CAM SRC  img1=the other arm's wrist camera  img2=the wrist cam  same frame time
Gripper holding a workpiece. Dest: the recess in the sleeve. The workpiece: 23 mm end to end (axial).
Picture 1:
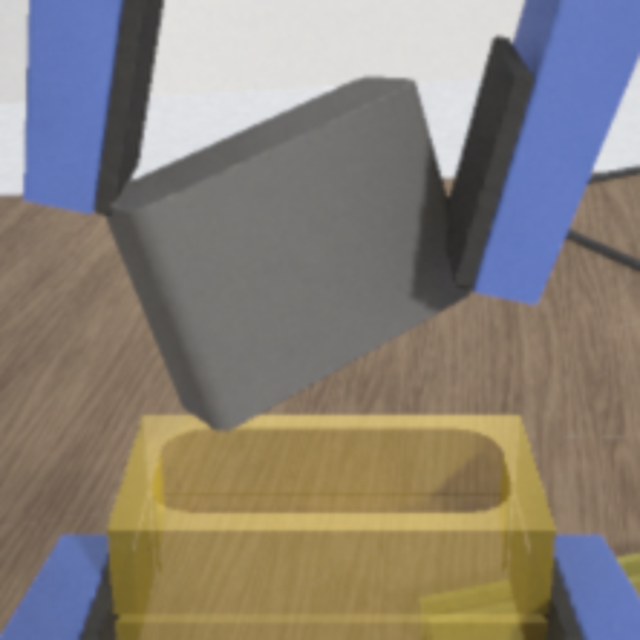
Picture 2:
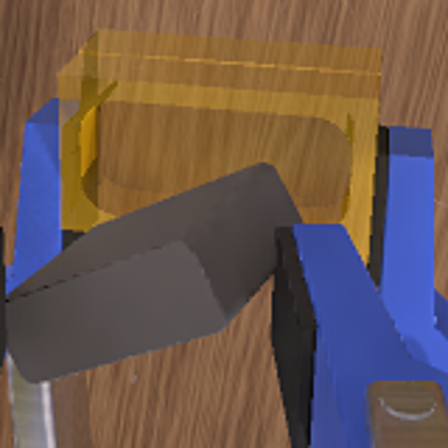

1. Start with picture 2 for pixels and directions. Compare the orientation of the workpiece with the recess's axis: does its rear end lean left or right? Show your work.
Leading end at (192, 233)
20 mm back along its center line: (113, 305)
If it were straight, that would be at (162, 314)
The difference has a component of 48.7 px left
At about 8.88 px/mm, that's 48.7 / 8.88 = 5.5 mm
Its rear end leans asin(5.5 / 20) = 16° that way, so its leading end points right
Final answer: left
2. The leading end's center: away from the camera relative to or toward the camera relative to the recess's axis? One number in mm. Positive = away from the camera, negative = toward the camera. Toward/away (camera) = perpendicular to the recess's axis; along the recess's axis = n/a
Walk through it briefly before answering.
Picture 2: leading end at (192, 233), recess at (212, 167)
Picture 1: leading end at (330, 347), recess at (331, 467)
Let g be the gap along the axis, d the offset away from picture 2's camera, and s the offset to the right in picture 2
s ≈ 0.6 mm
In picture 2 it looks 8.7 mm out along the axis: 0.43 g + 0.9 d = 8.7
In picture 1 it looks 12.2 mm out along the axis: 0.86 g - 0.49 d - 0.16 s = 12.2
Solving: g = 15.6 mm, d = 2.2 mm
Final answer: +2.2
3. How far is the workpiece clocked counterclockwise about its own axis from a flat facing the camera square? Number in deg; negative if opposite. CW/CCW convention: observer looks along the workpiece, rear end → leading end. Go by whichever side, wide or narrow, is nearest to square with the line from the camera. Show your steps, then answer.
Across its leading end, its midline runs from (173, 195) to (211, 270)
Square to the camera, that would run from (164, 201) to (221, 265)
So it's rolled about 18° clockwise
Final answer: -18
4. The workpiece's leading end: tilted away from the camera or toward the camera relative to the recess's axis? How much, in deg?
toward, 6°
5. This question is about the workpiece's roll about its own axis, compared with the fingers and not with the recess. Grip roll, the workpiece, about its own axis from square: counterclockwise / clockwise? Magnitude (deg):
counterclockwise, 32°
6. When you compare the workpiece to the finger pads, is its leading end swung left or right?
right
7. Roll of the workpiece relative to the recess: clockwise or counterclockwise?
counterclockwise
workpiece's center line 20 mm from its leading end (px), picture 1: (269, 165)
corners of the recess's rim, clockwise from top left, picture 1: (166, 428), (496, 428), (519, 513), (143, 513)
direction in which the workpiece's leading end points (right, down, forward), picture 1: [0.29, 0.87, 0.40]
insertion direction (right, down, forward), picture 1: [0.00, 0.92, 0.40]
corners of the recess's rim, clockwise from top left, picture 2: (79, 97), (354, 120), (346, 239), (81, 211)
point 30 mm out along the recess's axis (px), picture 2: (172, 271)
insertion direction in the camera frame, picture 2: [0.21, -0.28, 0.93]
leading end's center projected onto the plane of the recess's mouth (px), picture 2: (211, 182)
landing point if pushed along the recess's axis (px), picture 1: (330, 479)
